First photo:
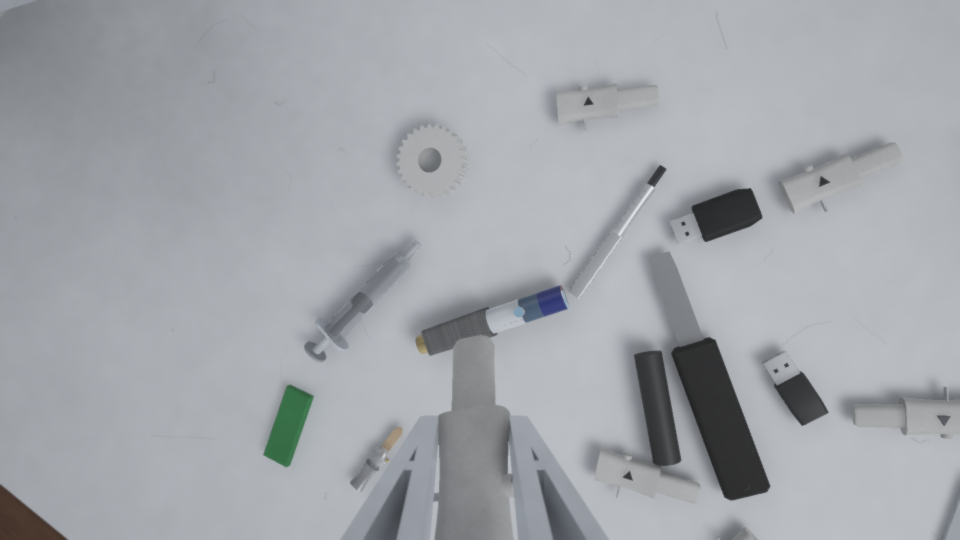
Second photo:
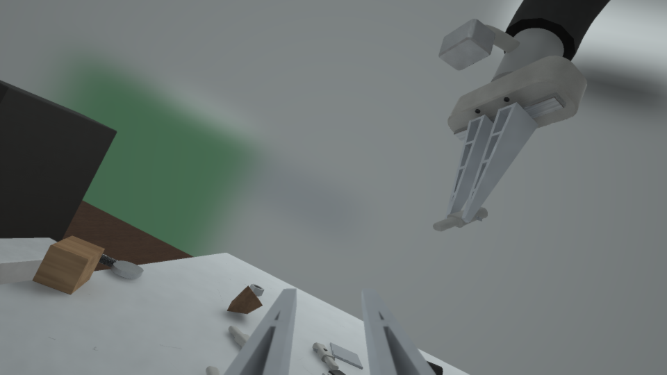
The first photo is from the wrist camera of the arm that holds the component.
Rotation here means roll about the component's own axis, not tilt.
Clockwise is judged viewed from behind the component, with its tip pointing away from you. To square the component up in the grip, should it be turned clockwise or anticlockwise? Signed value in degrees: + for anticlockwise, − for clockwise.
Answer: -21
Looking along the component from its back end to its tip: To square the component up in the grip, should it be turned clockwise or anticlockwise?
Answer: clockwise
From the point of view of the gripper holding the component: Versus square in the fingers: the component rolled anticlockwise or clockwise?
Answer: anticlockwise
